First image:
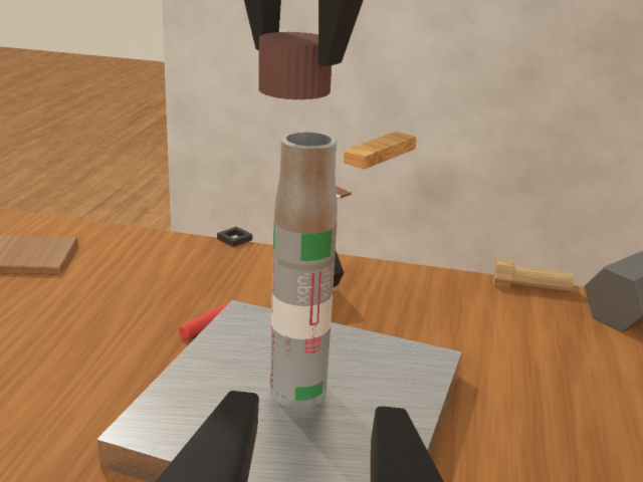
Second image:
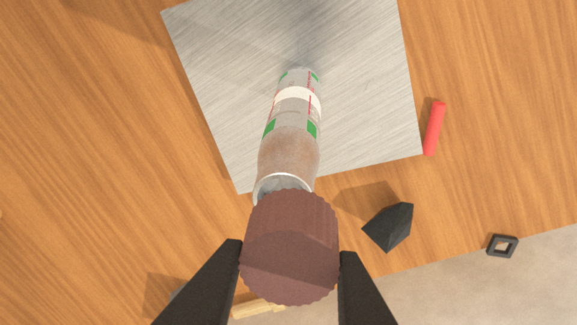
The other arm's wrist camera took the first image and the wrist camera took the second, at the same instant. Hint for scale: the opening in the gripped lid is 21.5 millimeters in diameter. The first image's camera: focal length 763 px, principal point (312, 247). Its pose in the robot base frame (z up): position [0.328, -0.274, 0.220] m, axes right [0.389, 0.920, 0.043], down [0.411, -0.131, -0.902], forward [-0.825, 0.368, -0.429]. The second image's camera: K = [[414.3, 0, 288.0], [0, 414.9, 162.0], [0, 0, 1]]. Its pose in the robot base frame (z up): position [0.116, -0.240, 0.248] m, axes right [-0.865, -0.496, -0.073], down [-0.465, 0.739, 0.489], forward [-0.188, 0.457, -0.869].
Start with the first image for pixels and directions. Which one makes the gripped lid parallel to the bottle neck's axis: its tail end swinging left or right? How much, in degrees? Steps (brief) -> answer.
Leading end at (294, 90)
10 mm back along its center line: (295, 61)
If it were straight, that would be at (295, 61)
The difference has a component of 0.0 px left
At about 2.93 px/mm, that's 0.0 / 2.93 = 0.0 mm
Its tail end leans asin(0.0 / 10) = 0° that way
Final answer: 0°
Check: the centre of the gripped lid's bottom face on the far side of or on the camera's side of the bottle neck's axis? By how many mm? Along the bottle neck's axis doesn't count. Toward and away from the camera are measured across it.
far side, 0.1 mm
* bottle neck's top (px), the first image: (309, 138)
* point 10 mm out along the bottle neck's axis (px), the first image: (310, 111)
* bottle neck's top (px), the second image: (282, 200)
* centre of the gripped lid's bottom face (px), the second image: (293, 225)
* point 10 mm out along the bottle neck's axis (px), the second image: (279, 218)
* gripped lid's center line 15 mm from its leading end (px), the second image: (289, 262)
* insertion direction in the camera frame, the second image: [0.07, -0.49, 0.87]
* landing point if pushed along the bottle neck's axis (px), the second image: (296, 191)
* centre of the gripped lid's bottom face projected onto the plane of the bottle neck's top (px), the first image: (292, 138)
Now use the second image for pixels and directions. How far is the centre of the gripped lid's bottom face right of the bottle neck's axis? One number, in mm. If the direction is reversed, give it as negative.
4.2
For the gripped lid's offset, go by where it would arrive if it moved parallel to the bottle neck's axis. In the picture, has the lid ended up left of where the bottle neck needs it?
No
